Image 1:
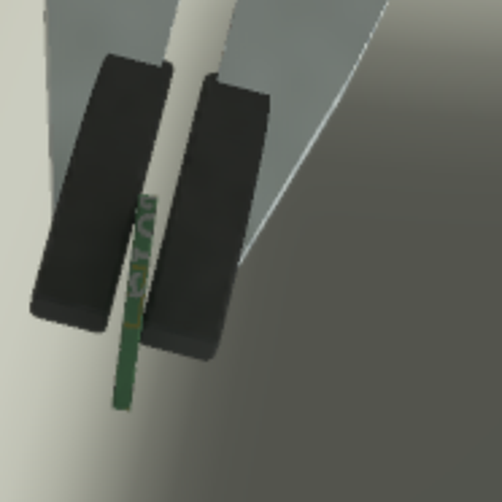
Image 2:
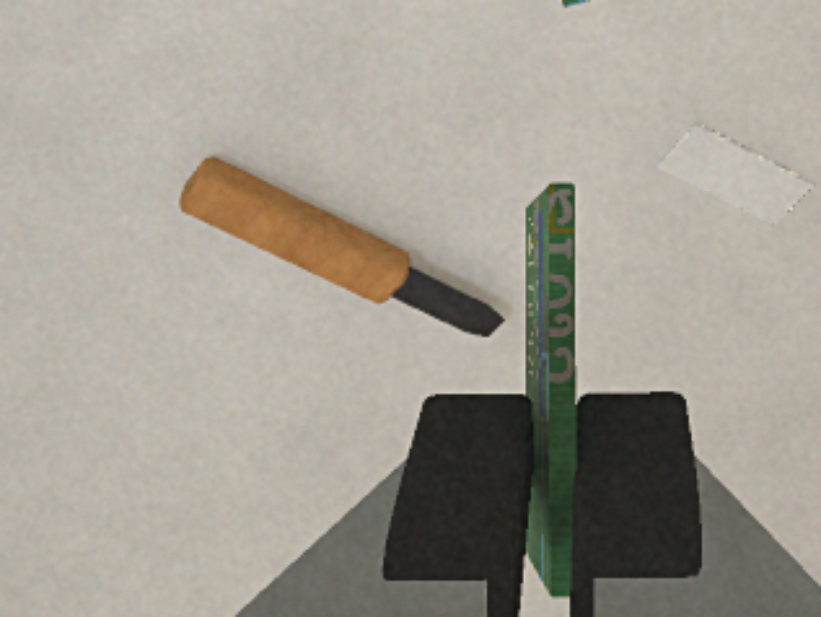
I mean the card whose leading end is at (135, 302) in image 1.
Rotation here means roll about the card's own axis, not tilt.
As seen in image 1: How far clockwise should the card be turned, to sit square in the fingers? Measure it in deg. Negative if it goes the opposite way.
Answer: 7.2
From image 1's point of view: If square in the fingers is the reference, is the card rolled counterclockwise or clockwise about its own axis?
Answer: Counterclockwise
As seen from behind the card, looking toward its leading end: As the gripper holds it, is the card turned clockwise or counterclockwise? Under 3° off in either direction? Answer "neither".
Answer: Clockwise
